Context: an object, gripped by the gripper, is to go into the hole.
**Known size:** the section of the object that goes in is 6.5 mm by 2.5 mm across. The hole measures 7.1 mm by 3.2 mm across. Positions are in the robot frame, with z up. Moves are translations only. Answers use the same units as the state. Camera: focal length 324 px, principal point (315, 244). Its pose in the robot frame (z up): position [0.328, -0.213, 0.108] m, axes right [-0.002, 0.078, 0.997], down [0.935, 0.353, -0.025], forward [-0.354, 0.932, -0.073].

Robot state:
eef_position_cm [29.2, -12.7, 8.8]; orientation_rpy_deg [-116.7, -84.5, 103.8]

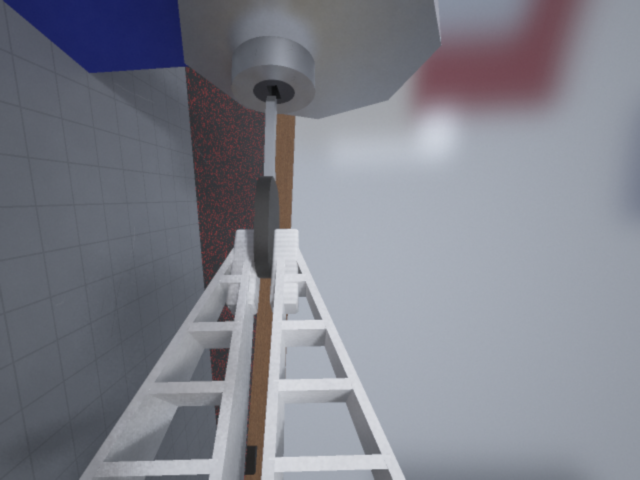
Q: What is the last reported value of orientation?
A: [-116.7, -84.5, 103.8]
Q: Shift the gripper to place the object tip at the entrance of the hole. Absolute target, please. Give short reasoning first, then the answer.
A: Now at [29.2, -12.7, 8.8]
Move by [-0.1, -0.1, 0.1]
x: 29.2 - 0.1 = 29.1
y: -12.7 - 0.1 = -12.8
z: 8.8 + 0.1 = 8.9
Final answer: [29.1, -12.8, 8.9]
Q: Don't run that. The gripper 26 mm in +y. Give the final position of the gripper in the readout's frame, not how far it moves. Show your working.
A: Now at [29.2, -12.7, 8.8]
Move by [0.0, 2.6, 0.0]
x: 29.2 + 0.0 = 29.2
y: -12.7 + 2.6 = -10.1
z: 8.8 + 0.0 = 8.8
Final answer: [29.2, -10.1, 8.8]
